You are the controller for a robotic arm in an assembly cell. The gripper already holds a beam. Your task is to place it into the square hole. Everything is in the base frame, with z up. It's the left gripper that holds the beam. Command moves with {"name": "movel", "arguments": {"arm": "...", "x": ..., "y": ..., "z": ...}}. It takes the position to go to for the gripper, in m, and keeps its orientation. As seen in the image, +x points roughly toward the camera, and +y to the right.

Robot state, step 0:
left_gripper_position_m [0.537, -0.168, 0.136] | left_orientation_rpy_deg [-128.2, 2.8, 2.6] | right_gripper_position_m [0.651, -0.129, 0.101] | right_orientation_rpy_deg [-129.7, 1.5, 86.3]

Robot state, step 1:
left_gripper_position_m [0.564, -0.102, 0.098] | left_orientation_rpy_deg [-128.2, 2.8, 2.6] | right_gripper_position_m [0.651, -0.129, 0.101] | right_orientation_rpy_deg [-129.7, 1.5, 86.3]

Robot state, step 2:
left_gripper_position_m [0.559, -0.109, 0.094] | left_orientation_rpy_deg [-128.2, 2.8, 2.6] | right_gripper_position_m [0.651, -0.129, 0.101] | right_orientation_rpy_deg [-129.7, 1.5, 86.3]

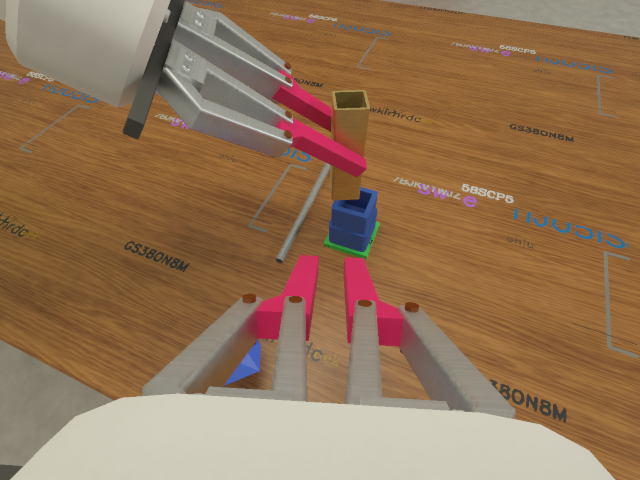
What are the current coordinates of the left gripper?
[0.559, -0.109, 0.094]
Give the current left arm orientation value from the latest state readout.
[-128.2, 2.8, 2.6]
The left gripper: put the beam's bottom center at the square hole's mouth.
{"name": "movel", "arguments": {"arm": "left", "x": 0.554, "y": -0.100, "z": 0.078}}
